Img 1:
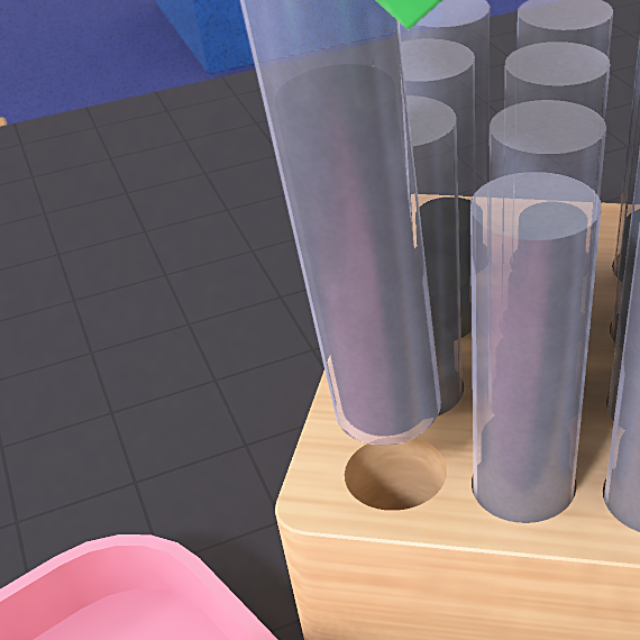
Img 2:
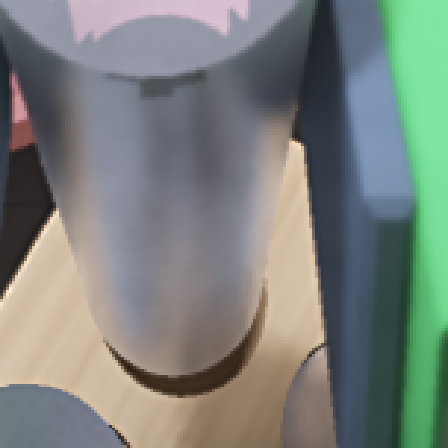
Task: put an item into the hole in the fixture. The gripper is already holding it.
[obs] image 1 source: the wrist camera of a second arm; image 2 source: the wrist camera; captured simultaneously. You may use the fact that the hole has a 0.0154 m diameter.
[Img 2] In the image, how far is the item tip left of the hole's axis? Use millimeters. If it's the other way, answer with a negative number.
+0.9

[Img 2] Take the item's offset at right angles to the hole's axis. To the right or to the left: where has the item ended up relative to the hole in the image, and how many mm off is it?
To the left, 0.9 mm

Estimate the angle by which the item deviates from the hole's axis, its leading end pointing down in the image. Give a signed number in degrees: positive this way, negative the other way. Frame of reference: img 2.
+4

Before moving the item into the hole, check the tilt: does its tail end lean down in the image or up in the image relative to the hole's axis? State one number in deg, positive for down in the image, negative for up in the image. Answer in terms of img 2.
-4

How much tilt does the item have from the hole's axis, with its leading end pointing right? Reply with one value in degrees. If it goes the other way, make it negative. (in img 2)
+1

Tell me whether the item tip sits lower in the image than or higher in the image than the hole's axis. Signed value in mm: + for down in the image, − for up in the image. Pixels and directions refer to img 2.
-0.5

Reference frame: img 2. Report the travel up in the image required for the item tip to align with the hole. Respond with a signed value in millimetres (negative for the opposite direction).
-0.5
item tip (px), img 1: (388, 410)
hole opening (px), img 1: (395, 471)
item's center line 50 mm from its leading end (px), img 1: (329, 65)
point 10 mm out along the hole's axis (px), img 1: (391, 423)
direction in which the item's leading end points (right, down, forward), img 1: [0.09, 0.68, 0.73]
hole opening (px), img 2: (182, 294)
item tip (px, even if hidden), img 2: (173, 271)
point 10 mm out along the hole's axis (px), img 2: (183, 282)
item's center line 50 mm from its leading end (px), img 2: (163, 110)
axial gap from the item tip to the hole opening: 13.4 mm
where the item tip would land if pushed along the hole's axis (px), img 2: (172, 288)
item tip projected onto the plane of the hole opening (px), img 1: (395, 476)
